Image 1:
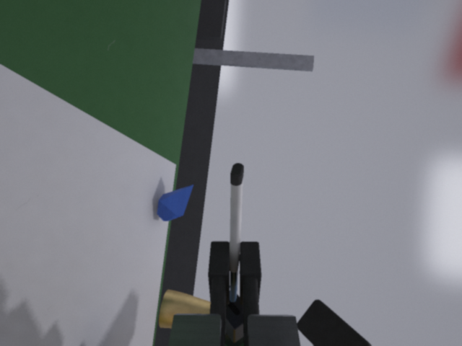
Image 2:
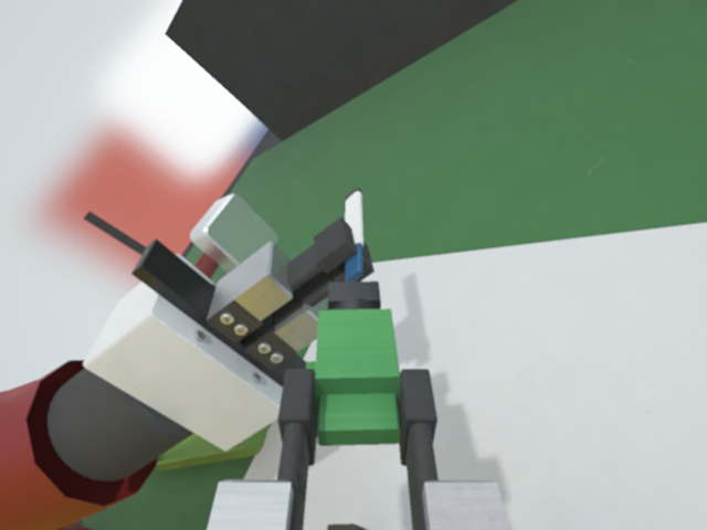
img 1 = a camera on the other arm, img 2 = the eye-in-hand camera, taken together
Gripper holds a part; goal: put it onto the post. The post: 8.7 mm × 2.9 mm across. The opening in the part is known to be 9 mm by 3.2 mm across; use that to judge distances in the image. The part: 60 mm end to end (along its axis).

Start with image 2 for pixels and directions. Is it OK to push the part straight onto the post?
Not yet. Roll the part 44 degrees counterclockwise, as seen from its back end. Then slide it straight on.
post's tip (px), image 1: (233, 294)
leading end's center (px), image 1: (233, 307)
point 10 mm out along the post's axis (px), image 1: (233, 307)
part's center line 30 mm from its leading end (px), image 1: (232, 341)
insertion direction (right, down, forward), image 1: [0.01, -0.87, -0.48]
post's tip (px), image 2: (354, 277)
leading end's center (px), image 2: (353, 294)
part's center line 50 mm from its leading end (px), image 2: (357, 407)
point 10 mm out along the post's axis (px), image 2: (354, 294)
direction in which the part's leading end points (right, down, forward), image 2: [-0.02, -0.59, 0.80]
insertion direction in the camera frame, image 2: [0.00, -0.61, 0.79]
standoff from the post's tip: 9.8 mm
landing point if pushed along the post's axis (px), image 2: (353, 277)
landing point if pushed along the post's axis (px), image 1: (233, 294)
